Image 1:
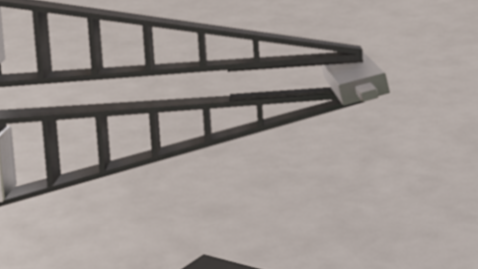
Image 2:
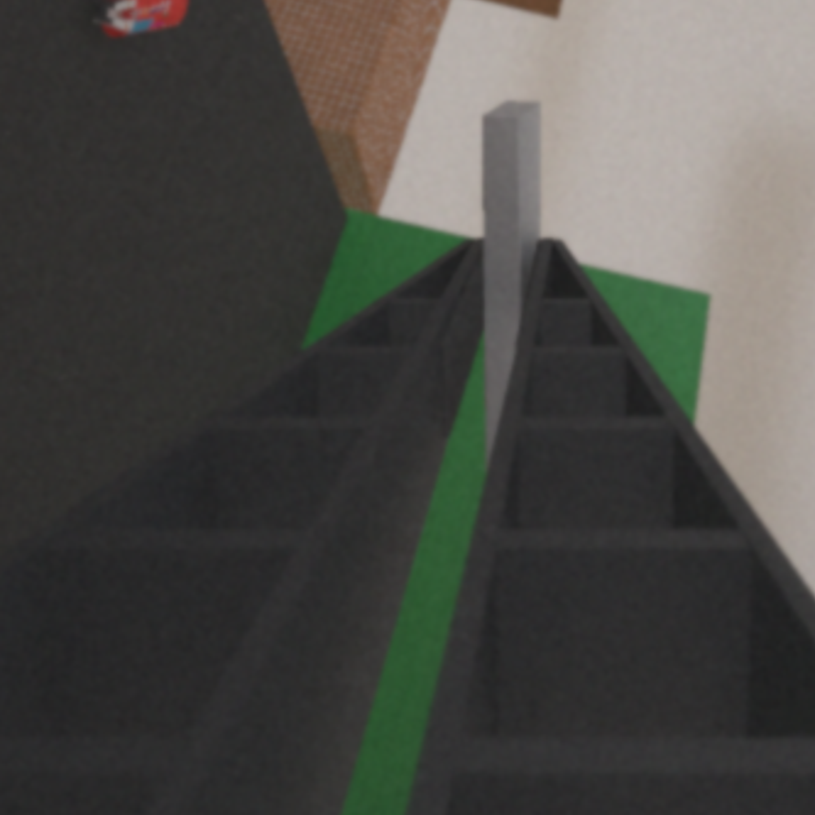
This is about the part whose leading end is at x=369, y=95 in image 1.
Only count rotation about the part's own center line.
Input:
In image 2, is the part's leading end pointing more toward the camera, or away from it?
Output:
away
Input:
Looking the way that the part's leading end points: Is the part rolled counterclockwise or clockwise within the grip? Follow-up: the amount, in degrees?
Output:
clockwise, 11 degrees
